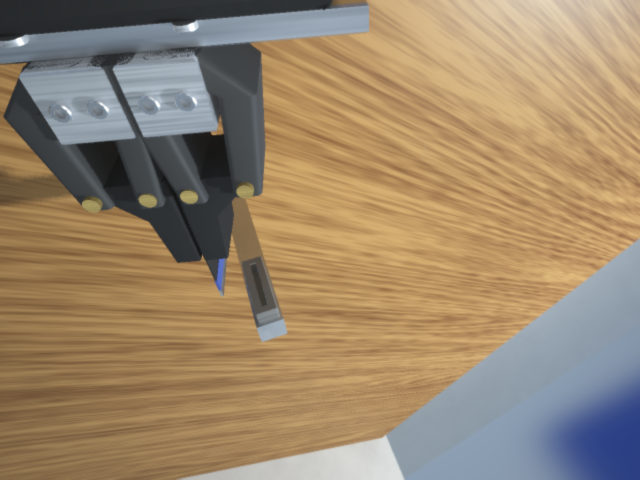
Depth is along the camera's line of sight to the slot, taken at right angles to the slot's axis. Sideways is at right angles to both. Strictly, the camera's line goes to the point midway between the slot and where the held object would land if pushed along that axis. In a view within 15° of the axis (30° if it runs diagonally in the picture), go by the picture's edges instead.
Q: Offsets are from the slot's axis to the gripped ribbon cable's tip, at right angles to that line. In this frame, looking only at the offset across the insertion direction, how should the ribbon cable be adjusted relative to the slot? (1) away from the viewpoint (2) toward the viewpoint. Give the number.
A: 2

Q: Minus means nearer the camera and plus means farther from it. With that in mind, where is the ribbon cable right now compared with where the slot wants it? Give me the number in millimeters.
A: +9.4 mm

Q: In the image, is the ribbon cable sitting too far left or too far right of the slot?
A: Left

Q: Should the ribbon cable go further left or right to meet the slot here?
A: right

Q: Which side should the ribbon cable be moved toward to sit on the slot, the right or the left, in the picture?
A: right

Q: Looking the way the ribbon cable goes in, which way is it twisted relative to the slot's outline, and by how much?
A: Clockwise, 13.7°

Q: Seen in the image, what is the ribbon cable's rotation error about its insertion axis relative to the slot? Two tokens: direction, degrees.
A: clockwise 13.7
